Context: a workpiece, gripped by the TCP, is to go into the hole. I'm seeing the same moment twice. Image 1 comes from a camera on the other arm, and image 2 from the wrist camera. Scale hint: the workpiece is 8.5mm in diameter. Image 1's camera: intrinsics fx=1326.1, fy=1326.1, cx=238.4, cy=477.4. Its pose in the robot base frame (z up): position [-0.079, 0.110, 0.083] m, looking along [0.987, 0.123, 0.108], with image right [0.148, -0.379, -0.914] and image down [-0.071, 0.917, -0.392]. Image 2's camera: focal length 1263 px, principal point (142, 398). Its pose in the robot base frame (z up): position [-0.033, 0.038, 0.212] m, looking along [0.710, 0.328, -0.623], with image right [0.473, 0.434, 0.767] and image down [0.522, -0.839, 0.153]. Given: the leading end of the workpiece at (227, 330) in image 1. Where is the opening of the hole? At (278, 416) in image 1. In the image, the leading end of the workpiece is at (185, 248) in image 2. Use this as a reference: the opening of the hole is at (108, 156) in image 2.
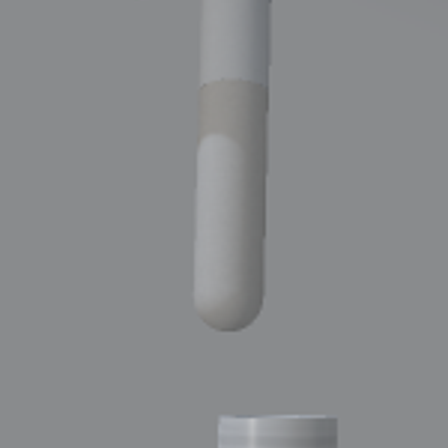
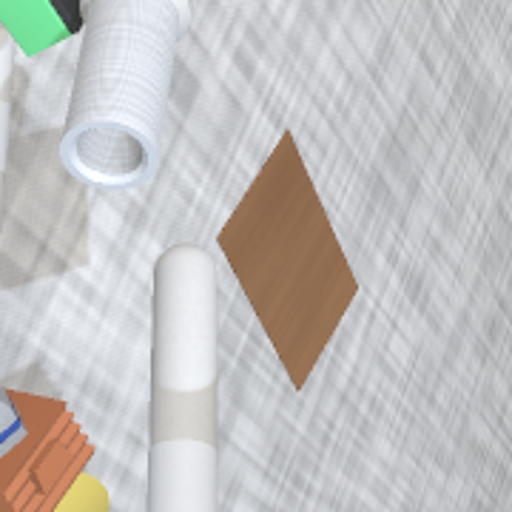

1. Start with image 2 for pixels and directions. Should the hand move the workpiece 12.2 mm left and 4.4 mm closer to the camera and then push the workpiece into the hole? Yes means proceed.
No. Swing the workpiece's back end 6.0° left and 7.6° closer to the camera, pivoting on its tip. Then make that move, and slide it straight in.
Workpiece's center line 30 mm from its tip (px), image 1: (233, 89)
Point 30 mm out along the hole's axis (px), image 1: (282, 145)
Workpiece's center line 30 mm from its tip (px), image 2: (182, 455)
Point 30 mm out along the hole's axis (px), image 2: (75, 336)
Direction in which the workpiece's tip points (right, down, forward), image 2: [0.03, -0.91, 0.42]
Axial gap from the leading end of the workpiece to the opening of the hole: 10.0 mm
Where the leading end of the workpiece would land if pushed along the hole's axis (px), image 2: (193, 192)
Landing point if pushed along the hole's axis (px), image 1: (226, 413)

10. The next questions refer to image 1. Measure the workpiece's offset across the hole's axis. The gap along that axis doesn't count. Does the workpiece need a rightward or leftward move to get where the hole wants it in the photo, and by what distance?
Rightward, 6.1 mm
